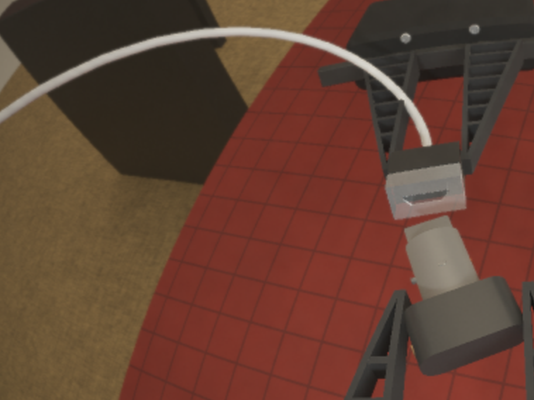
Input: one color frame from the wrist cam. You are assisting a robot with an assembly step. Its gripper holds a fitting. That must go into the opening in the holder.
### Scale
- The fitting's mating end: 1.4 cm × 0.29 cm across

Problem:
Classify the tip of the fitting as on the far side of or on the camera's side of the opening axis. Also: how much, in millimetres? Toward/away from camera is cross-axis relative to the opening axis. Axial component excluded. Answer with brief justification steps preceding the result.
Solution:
Tip at (426, 224), opening at (426, 198)
Gap along the axis ≈ 11.2 mm
Pushed straight in, it lands at (427, 203)
Its miss has a component of 5.1 px away from the camera
Scale that way ≈ 2.54 px/mm
Offset = 5.1 / 2.54 = 2.0 mm
So: 2.0 mm to the far side

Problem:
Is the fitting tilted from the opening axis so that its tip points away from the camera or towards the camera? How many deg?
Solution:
6° towards

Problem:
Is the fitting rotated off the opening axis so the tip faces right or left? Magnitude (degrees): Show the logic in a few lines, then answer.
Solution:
Tip at (426, 224)
30 mm back along its center line: (455, 300)
If it were straight, that would be at (424, 296)
The difference has a component of 31.2 px right
At about 3.77 px/mm, that's 31.2 / 3.77 = 8.3 mm
Its tail end leans asin(8.3 / 30) = 16° that way, so its tip points left
So: 16° left

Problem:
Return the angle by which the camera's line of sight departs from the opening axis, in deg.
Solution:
35
